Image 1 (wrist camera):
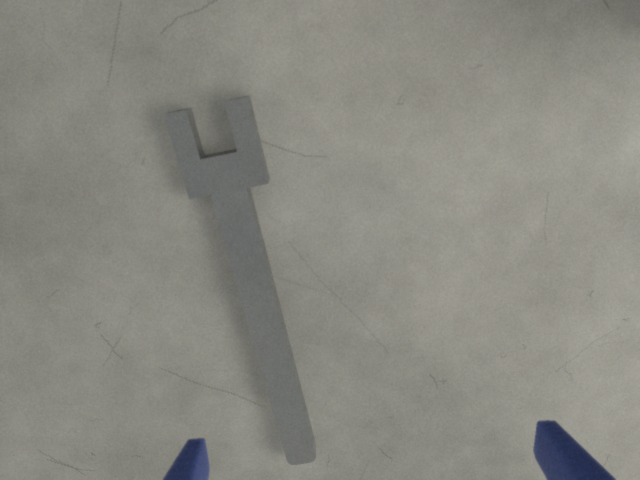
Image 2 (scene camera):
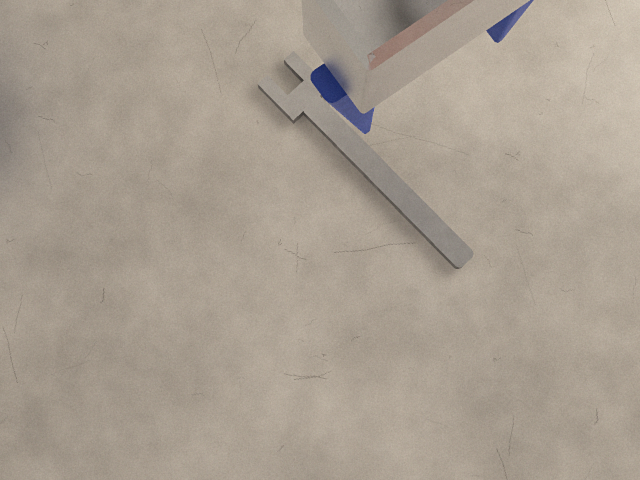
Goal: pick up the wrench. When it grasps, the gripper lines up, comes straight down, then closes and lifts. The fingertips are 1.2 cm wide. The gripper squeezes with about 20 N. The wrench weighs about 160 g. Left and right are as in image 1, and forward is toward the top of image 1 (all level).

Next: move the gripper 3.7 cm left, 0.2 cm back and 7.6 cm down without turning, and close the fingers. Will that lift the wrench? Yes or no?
No
